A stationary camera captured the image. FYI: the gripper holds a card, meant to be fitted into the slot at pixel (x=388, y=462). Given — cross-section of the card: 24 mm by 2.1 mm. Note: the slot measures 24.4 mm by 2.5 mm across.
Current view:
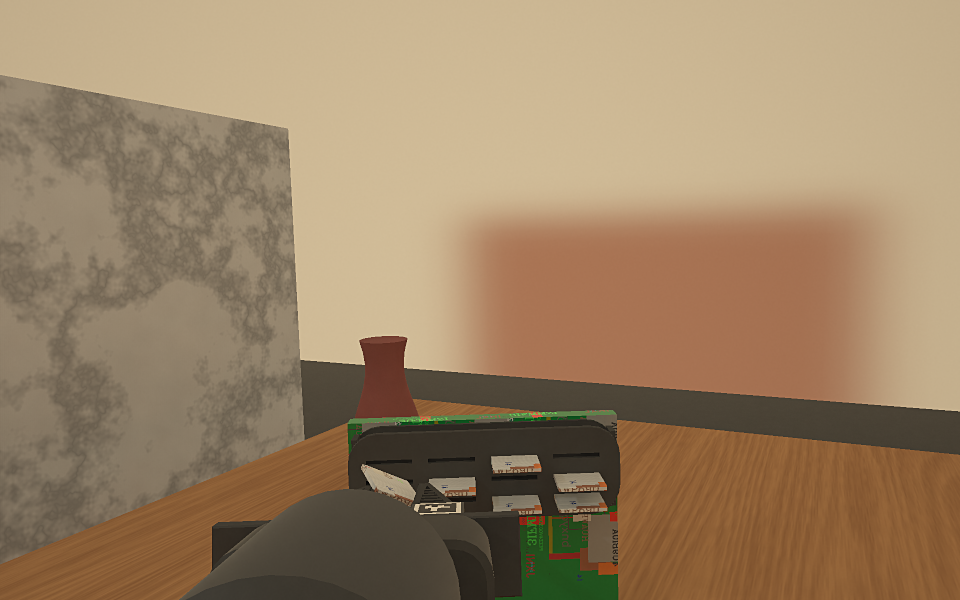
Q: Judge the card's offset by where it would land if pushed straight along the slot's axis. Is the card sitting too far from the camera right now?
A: No
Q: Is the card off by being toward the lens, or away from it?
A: Toward the lens, 5.7 mm.
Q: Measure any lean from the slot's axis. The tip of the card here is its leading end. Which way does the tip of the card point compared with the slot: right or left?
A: Left
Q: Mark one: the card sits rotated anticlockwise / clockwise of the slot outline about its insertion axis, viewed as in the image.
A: clockwise
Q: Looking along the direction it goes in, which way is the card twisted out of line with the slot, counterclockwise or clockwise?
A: It's twisted 29.4° clockwise out of line.
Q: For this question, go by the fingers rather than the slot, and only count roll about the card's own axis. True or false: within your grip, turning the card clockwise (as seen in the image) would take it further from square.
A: True
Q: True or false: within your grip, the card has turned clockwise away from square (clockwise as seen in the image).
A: True
